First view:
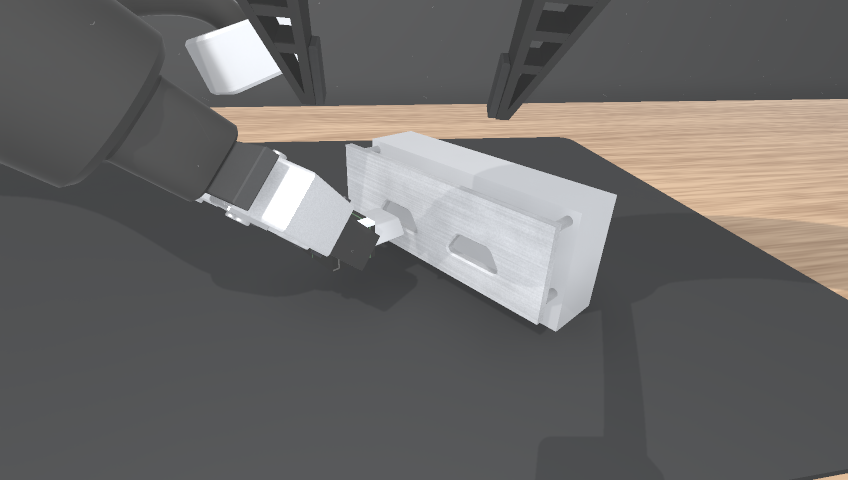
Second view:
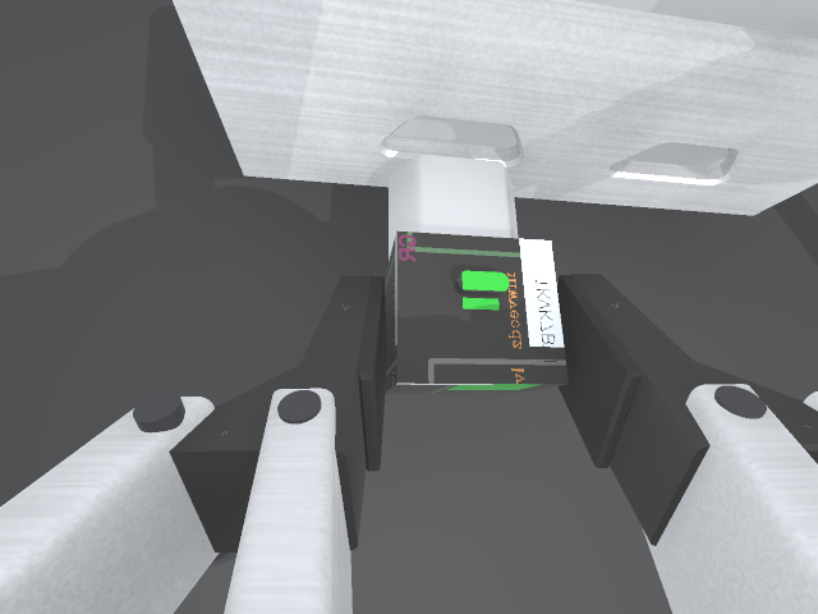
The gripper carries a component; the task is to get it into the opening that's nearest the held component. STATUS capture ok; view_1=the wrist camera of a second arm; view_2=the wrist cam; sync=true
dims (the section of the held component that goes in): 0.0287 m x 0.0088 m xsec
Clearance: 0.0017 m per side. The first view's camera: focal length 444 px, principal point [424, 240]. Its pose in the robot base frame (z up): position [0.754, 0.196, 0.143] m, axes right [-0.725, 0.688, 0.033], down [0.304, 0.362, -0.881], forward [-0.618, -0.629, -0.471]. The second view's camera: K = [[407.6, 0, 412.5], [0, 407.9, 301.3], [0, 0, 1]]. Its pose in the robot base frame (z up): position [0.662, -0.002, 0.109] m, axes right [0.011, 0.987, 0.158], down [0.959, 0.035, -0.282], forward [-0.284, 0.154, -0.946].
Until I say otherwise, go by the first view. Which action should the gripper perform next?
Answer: It's lined up and straight, so slide it straight in.
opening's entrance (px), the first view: [397, 215]
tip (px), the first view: [388, 219]
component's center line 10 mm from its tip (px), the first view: [374, 224]
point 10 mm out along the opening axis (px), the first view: [384, 220]
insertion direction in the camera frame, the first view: [0.73, -0.30, 0.62]
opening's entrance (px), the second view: [457, 142]
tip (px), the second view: [456, 170]
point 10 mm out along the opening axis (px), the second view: [458, 182]
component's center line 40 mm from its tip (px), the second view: [465, 353]
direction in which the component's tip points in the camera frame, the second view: [-0.01, -0.96, 0.29]
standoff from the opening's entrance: 6.7 mm
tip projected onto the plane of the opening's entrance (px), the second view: [455, 143]
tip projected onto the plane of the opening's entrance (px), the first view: [397, 216]
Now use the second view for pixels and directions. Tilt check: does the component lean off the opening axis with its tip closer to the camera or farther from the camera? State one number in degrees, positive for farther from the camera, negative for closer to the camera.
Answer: 1
